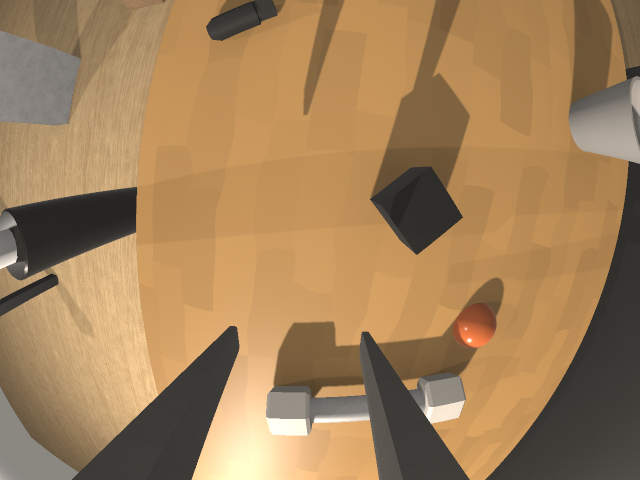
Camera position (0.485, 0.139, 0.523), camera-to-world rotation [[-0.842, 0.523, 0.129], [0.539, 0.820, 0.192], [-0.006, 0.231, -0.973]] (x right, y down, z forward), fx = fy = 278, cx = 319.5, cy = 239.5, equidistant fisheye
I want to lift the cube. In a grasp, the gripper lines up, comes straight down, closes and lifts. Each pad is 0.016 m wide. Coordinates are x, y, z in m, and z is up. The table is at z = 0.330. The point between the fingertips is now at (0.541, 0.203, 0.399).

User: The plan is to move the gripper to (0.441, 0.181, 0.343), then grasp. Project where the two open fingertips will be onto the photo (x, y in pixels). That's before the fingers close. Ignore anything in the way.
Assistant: (362, 194) and (453, 199)

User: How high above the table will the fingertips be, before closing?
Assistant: 0.013 m

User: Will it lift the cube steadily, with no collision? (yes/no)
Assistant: yes

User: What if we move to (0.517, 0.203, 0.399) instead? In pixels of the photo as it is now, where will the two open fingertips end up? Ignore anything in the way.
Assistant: (271, 319) and (398, 320)

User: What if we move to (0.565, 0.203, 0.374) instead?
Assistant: (220, 331) and (321, 337)

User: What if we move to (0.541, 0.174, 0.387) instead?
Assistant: (212, 286) and (331, 292)

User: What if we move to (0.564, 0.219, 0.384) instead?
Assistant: (233, 357) and (337, 363)

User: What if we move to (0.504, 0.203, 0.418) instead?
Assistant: (288, 327) and (432, 326)

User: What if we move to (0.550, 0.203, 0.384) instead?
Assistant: (233, 330) and (343, 335)

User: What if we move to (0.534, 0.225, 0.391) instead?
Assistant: (274, 352) and (386, 353)
